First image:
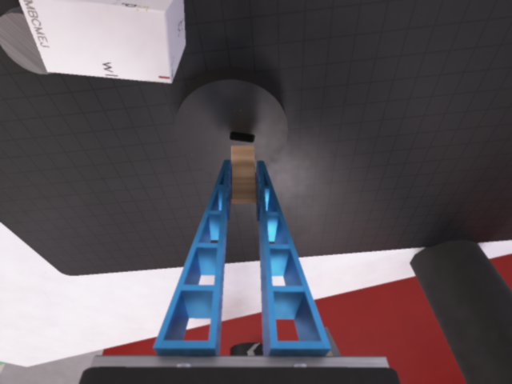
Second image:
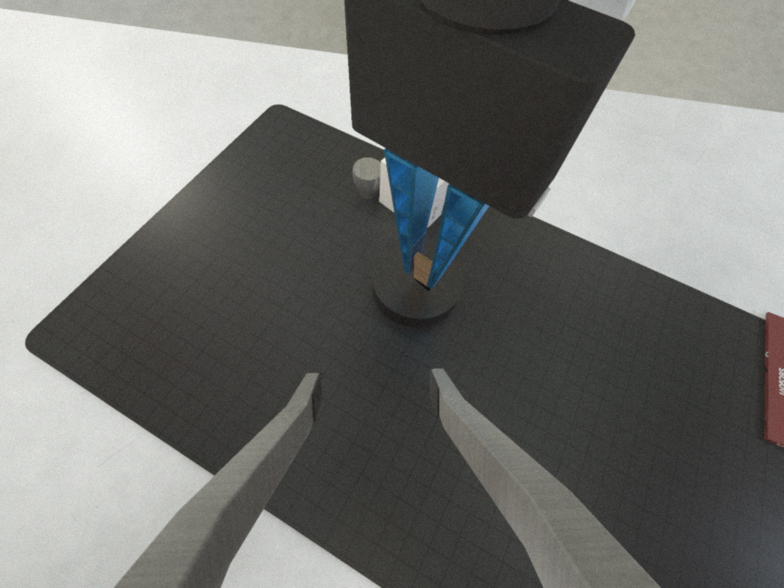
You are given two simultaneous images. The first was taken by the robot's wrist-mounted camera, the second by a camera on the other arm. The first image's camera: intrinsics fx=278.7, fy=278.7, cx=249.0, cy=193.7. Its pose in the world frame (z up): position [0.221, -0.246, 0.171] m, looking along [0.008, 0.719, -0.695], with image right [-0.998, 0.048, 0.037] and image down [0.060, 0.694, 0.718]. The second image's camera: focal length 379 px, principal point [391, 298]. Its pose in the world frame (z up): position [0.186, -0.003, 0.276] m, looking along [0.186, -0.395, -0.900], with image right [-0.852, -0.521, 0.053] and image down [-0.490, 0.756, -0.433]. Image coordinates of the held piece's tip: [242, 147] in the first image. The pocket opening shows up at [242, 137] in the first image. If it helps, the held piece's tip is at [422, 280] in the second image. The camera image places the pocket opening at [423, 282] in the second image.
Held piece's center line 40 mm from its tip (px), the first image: [244, 200]
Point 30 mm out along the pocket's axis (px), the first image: [243, 167]
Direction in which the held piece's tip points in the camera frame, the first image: [-0.03, -0.84, 0.55]
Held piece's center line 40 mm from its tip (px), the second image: [424, 260]
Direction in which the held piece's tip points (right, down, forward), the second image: [0.06, 0.29, 0.96]
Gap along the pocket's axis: 8 mm
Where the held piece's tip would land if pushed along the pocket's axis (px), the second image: [421, 285]
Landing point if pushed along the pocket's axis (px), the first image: [242, 140]
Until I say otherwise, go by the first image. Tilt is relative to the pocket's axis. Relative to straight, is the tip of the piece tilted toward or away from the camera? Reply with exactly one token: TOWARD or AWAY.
TOWARD
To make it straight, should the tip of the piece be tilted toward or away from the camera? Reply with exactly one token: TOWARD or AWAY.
AWAY
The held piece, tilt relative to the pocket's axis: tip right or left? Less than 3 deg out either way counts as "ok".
ok
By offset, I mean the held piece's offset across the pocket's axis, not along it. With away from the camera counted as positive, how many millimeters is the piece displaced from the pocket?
3 mm
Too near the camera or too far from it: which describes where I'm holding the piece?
Too far from it.
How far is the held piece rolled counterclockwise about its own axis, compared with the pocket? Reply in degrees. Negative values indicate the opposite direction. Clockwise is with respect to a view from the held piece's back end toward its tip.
8
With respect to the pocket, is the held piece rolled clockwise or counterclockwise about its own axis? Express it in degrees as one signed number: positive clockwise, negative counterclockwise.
-8
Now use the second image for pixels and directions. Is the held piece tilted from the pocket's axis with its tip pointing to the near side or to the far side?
Far side
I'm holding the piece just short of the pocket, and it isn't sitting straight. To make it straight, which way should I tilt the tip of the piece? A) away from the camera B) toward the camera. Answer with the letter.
B
